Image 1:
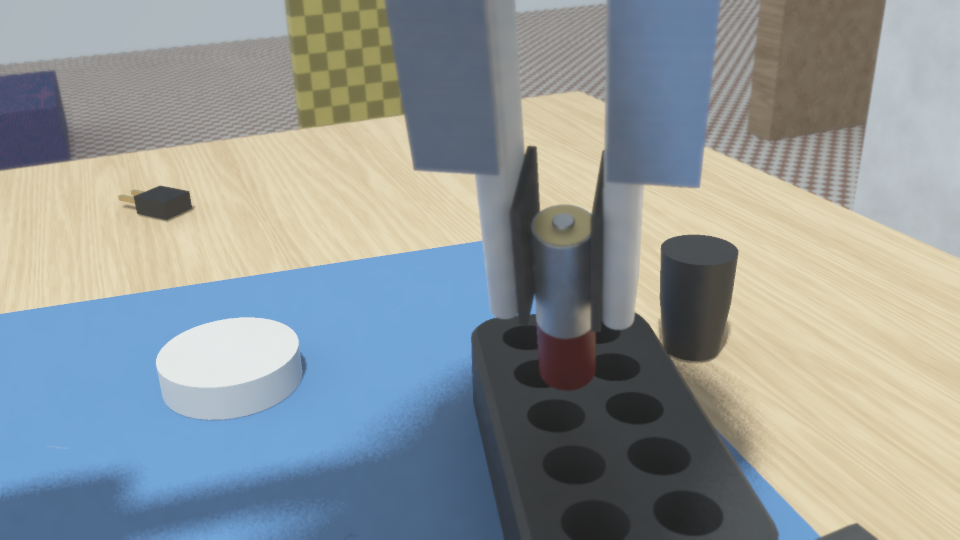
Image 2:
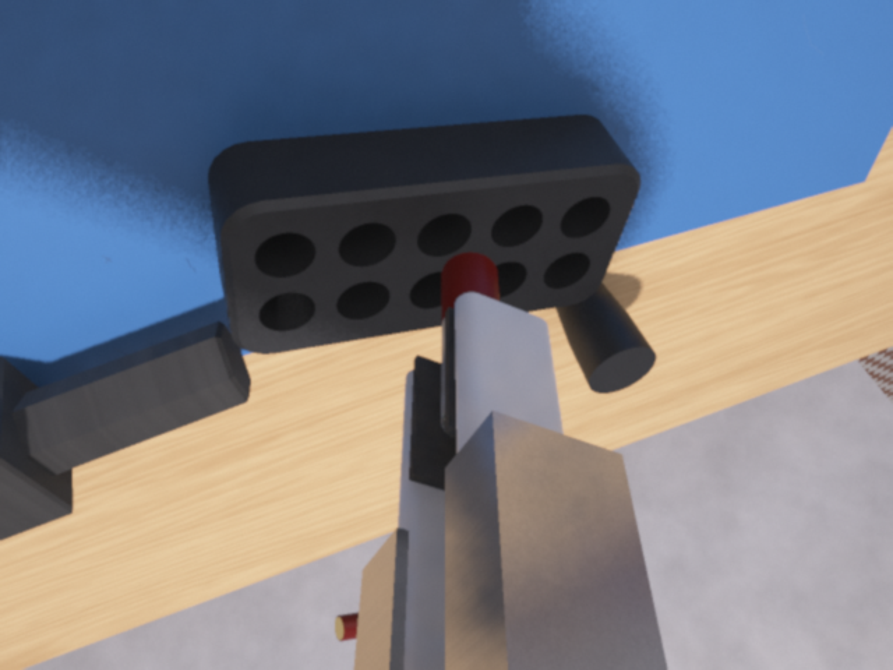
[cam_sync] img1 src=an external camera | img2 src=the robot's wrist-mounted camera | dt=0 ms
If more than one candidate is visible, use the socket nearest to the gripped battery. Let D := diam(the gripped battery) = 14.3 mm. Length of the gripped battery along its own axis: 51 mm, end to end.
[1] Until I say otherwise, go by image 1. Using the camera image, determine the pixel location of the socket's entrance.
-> x=556, y=415
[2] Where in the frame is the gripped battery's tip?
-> x=567, y=369
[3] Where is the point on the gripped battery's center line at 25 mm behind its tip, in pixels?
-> x=565, y=302
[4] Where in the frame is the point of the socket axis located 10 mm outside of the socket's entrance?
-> x=556, y=382
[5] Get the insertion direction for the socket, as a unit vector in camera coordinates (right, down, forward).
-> [0.03, 0.91, 0.42]
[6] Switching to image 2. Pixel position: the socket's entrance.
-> x=444, y=235
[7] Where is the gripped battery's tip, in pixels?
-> x=469, y=273
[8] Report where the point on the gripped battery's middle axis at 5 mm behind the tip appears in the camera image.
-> x=470, y=285
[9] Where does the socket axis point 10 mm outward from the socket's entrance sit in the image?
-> x=456, y=262
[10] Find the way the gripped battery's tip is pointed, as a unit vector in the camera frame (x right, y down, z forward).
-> [0.00, -0.68, 0.74]
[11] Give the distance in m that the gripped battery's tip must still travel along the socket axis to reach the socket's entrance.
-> 0.0112 m
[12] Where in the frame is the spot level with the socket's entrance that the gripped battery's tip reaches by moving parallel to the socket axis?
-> x=455, y=244
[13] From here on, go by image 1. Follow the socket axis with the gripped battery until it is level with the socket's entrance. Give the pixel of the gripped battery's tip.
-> x=566, y=406
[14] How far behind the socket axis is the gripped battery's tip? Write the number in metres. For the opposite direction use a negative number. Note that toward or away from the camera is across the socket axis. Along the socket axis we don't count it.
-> 0.0043
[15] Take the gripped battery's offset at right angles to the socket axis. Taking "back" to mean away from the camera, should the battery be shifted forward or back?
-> forward
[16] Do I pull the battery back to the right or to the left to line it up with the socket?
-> left
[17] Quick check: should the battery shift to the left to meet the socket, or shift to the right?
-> It should shift to the left.
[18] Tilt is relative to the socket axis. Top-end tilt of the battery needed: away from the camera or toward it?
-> The top end needs tilting 20° away from the camera.
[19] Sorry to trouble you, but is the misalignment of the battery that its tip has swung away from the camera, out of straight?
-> Yes
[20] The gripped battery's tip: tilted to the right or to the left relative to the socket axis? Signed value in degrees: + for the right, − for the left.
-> 2
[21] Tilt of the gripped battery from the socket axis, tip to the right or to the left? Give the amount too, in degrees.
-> Right, 2°
